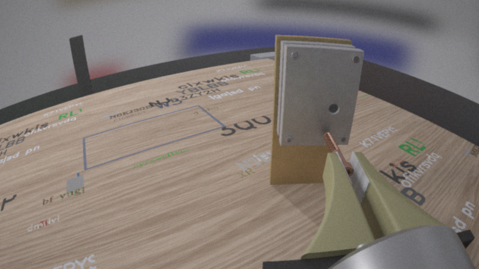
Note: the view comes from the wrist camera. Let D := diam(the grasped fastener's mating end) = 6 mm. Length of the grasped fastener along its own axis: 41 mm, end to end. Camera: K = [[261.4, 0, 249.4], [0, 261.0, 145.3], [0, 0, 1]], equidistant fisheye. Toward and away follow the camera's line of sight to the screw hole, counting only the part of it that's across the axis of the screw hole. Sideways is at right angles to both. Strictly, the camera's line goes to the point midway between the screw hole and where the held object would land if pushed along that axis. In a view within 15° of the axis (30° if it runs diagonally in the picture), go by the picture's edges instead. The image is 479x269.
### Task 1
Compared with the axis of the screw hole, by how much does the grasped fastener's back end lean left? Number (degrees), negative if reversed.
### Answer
1
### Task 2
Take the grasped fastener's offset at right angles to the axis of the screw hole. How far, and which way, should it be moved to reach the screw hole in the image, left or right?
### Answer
13.6 mm right
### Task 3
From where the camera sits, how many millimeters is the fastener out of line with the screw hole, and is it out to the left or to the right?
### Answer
13.6 mm, to the left
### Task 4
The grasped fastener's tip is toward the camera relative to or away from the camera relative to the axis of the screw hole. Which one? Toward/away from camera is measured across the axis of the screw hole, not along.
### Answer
Away
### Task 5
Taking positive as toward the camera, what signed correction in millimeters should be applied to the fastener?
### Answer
+13.2 mm
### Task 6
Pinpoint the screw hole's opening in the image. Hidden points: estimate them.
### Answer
(334, 109)
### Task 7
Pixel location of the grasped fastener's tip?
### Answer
(327, 135)
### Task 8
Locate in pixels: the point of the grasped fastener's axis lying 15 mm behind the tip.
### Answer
(333, 147)
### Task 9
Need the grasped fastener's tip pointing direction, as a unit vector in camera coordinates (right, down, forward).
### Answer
[-0.01, -0.52, 0.85]
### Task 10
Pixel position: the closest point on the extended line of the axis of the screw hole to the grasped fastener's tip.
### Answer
(335, 110)
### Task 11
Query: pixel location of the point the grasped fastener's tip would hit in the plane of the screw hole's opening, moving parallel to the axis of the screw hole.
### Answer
(326, 134)
